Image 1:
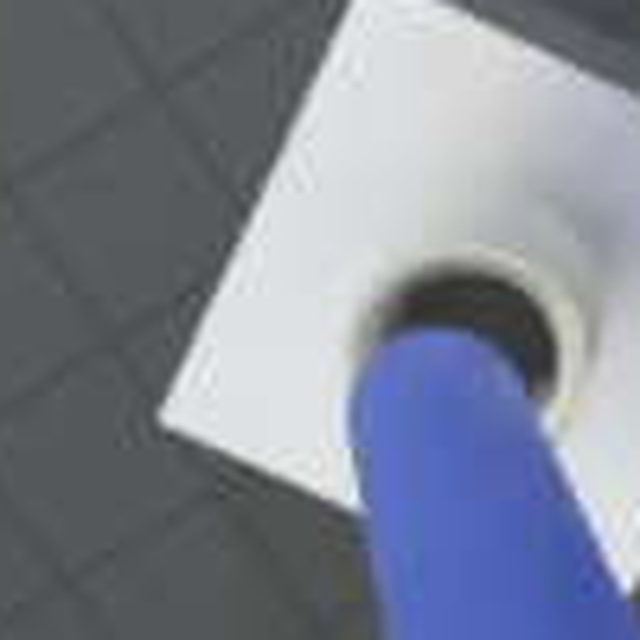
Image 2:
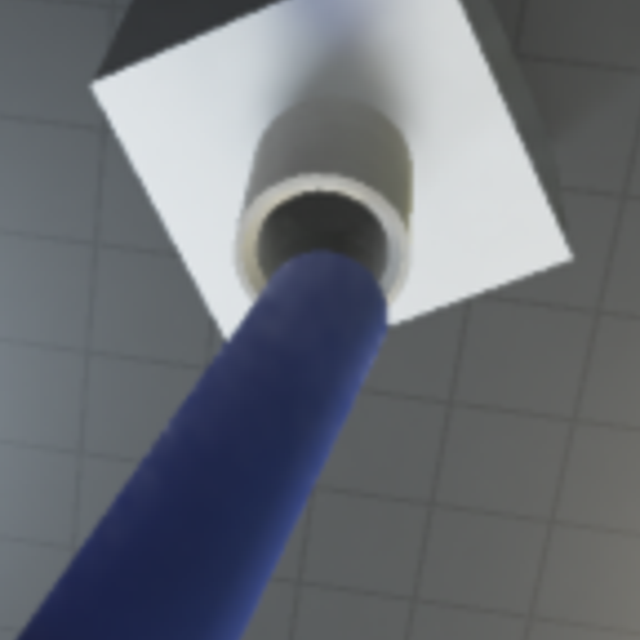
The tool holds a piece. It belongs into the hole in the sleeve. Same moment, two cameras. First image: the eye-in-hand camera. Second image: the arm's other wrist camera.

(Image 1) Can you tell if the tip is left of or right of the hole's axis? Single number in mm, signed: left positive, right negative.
1.0
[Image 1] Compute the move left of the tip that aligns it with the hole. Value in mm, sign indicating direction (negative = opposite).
-1.0
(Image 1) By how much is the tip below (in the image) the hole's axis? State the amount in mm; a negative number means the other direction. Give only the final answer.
0.8
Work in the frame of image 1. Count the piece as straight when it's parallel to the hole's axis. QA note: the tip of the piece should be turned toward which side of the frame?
Right
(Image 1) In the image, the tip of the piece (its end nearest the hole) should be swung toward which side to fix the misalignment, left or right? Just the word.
right
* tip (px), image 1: (436, 416)
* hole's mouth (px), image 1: (465, 366)
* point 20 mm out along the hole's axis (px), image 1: (442, 419)
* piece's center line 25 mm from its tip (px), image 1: (463, 496)
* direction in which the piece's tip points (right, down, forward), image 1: [-0.23, -0.16, 0.96]
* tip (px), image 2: (325, 312)
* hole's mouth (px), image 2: (321, 256)
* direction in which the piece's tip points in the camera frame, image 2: [0.29, -0.32, 0.90]
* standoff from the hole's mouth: 15.8 mm
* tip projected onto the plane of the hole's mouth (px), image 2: (331, 256)
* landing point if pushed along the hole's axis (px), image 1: (455, 375)
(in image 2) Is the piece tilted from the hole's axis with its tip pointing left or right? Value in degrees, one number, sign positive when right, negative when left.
9
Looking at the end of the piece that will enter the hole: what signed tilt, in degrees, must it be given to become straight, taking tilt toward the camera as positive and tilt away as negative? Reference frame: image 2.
7°
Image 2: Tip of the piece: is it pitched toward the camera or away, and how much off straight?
Away, 7°
